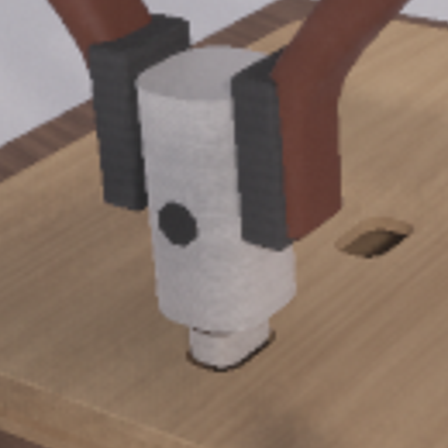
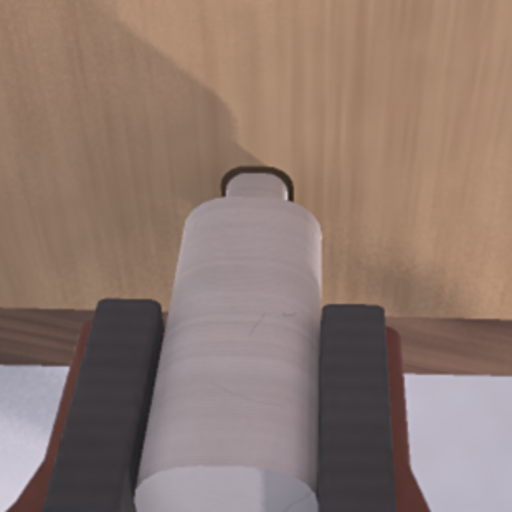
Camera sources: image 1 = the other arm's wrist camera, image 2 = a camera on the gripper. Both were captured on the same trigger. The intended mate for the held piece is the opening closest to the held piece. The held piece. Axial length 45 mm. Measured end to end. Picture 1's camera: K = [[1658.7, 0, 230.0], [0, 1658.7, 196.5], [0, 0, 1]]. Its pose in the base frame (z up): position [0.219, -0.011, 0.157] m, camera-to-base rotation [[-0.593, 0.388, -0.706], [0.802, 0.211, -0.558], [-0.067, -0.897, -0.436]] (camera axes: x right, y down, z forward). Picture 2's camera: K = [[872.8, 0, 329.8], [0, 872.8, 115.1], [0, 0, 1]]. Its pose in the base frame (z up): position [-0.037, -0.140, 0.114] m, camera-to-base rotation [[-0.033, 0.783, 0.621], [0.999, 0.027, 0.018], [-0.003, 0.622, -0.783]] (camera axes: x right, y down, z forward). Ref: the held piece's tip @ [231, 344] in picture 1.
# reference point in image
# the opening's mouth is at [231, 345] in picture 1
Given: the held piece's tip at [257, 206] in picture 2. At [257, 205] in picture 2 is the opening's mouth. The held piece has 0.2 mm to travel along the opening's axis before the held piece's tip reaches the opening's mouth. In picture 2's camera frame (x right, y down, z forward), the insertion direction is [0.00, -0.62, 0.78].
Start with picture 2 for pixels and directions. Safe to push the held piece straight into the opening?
Yes. It's lined up and straight, so slide it straight in.

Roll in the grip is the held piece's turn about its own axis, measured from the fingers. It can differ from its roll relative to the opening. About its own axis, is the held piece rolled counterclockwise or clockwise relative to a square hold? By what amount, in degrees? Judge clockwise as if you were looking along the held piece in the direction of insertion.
0 degrees
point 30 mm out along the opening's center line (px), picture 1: [217, 167]
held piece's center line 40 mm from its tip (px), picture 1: [212, 103]
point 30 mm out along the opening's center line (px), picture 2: [239, 390]
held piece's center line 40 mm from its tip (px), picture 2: [231, 475]
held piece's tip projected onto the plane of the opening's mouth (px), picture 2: [257, 205]
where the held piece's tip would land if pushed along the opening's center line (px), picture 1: [231, 345]
